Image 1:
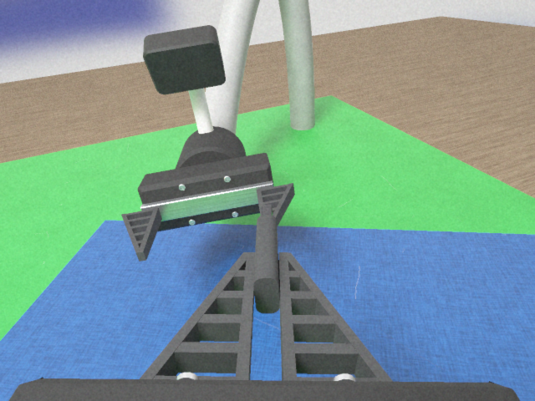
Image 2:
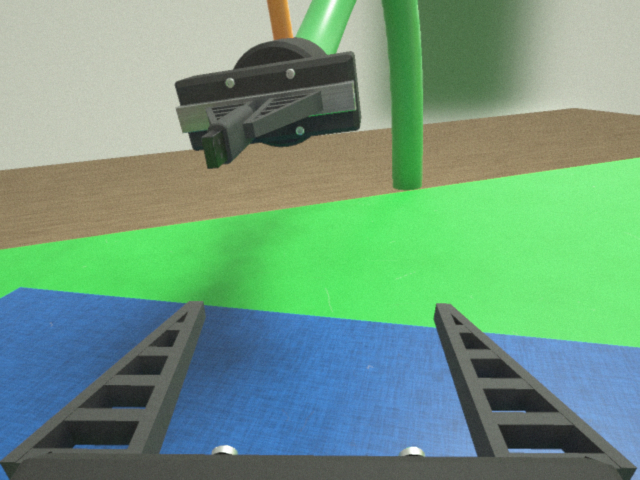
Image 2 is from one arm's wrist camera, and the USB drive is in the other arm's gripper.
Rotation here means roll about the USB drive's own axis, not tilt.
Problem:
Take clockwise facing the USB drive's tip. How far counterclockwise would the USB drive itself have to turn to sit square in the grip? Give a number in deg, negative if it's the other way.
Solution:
4

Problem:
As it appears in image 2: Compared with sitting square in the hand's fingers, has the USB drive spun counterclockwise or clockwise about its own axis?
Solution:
Clockwise
